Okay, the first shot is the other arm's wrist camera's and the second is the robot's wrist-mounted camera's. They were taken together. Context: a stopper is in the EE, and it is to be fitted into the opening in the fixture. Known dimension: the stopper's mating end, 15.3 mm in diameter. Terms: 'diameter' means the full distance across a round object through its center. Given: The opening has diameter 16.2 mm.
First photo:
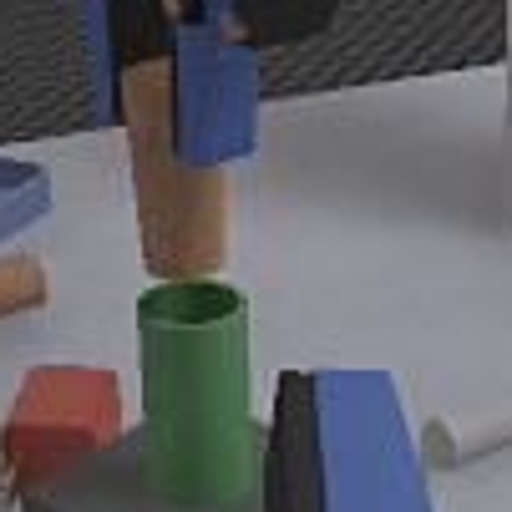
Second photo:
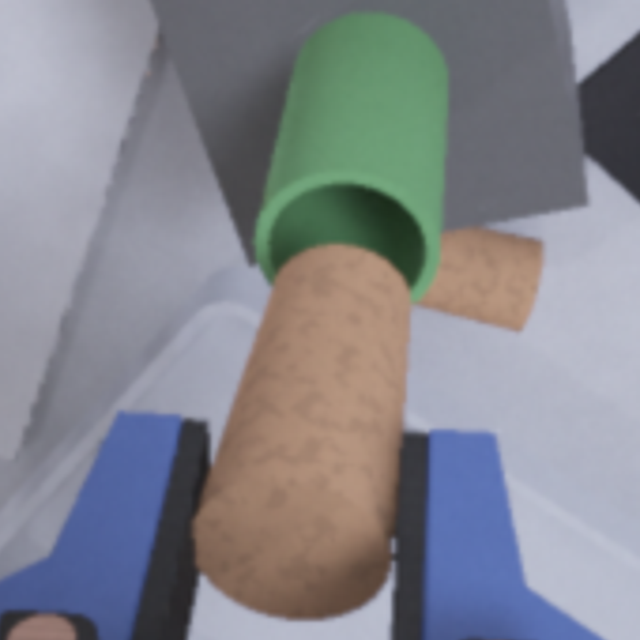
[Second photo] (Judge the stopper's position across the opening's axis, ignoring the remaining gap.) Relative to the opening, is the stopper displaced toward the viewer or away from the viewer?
Away from the viewer
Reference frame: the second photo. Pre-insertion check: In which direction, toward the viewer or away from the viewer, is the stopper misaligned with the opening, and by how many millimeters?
Away from the viewer, 1.1 mm
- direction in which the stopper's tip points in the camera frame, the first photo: [0.10, 0.92, 0.38]
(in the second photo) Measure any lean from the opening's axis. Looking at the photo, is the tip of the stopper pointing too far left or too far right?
It's pointing too far right.
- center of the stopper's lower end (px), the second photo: (341, 303)
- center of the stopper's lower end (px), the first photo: (184, 264)
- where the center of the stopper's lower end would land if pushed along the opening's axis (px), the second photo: (347, 259)
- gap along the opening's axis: 7.5 mm
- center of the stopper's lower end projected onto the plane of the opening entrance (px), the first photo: (186, 304)
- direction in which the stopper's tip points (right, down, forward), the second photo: [0.12, -0.61, 0.78]
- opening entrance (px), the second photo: (347, 250)
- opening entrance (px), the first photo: (192, 302)
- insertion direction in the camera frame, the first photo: [0.09, 0.91, 0.41]
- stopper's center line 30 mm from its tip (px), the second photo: (297, 521)
